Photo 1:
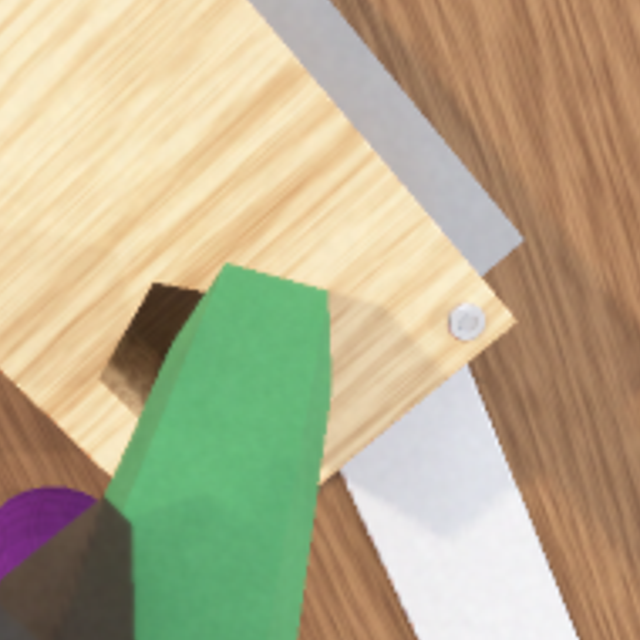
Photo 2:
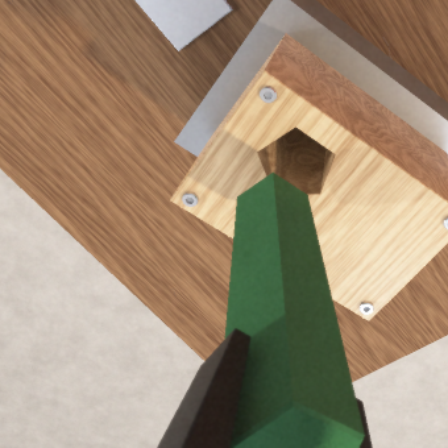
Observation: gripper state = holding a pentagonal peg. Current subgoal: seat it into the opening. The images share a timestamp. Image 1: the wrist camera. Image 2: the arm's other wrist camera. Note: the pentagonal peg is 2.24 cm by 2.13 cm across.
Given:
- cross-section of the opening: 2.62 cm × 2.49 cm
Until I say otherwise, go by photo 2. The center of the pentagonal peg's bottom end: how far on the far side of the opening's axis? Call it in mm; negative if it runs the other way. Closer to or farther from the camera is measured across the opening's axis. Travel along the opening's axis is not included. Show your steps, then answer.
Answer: Photo 2: tip at (272, 205), opening at (296, 164)
Photo 1: tip at (259, 340), opening at (193, 367)
Let g be the gap along the axis, d the offset away from photo 2's camera, and s the offset to the right in photo 2
s ≈ -4.1 mm
In photo 2 it looks 14.5 mm out along the axis: 0.45 g + 0.89 d + 0.02 s = 14.5
In photo 1 it looks -2.1 mm out along the axis: 0.31 g - 0.78 d - 0.54 s = -2.1
Solving: g = 12.0 mm, d = 10.3 mm
Answer: 10.3

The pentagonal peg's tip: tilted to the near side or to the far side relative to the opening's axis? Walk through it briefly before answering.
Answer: Tip at (272, 205)
50 mm back along its center line: (279, 295)
If it were straight, that would be at (241, 315)
The difference has a component of 24.8 px to the near side
At about 3.38 px/mm, that's 24.8 / 3.38 = 7.3 mm
Its back end leans asin(7.3 / 50) = 8° that way, so its tip points to the far side
Answer: far side

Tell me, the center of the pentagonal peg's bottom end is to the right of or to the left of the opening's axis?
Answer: left

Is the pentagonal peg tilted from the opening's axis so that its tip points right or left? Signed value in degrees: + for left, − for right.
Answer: 8
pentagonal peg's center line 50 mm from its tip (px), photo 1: (207, 517)
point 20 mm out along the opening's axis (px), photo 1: (201, 414)
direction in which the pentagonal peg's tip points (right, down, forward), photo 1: [0.16, -0.45, 0.88]
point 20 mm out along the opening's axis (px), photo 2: (289, 194)
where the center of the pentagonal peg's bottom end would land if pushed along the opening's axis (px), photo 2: (277, 187)
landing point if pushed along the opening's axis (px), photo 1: (251, 316)

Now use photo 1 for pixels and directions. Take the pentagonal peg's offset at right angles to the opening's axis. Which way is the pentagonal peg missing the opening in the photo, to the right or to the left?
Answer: It's missing it to the right.

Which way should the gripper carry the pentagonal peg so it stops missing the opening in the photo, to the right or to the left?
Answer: It should carry it to the left.

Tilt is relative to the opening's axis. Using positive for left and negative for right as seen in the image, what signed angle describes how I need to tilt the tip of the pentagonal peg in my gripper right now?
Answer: 12°

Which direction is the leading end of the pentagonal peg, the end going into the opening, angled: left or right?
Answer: right
